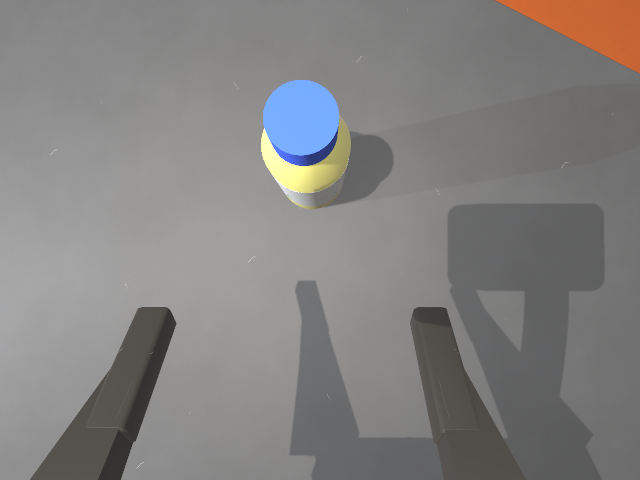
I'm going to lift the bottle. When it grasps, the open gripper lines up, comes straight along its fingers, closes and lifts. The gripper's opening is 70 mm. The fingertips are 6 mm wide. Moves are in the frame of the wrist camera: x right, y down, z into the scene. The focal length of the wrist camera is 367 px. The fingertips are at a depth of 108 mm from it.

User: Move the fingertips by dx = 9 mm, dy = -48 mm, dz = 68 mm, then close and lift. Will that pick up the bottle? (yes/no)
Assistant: no
